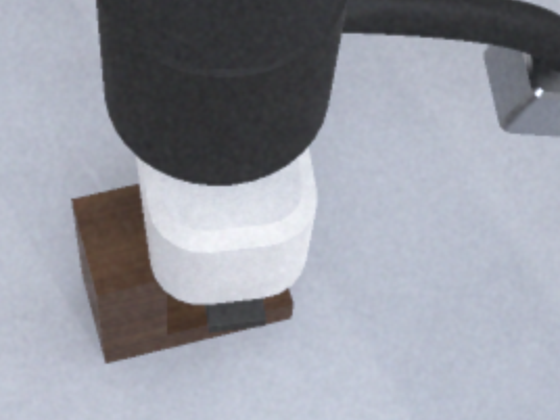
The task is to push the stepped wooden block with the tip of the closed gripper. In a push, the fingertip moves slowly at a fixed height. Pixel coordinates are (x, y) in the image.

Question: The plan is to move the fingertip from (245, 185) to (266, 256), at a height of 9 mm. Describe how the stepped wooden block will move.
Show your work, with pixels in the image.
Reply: In the image, it goes mostly down.
The center of mass is at (151, 278). Projected to the push's height, it's at (152, 295).
The push's line passes right of the center of mass.
Pushing down, right of the center of mass, turns it clockwise.
Answer: It slides, and turns clockwise by about 25° (seen from above).
